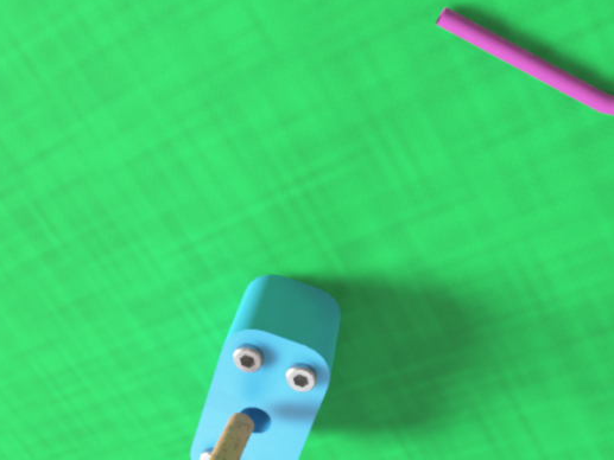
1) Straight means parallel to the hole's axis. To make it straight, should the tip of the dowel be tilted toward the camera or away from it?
The tip should be tilted 3° toward the camera.

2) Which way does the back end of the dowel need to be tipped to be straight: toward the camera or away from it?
The back end needs to be tipped away from the camera.

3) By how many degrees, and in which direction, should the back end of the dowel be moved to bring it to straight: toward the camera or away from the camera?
3°, away from the camera

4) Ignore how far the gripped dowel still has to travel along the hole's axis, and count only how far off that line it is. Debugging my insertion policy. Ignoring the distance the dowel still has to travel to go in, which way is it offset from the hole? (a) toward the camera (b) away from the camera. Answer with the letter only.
a

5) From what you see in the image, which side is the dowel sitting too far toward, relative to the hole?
The left

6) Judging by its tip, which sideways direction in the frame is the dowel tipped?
Right
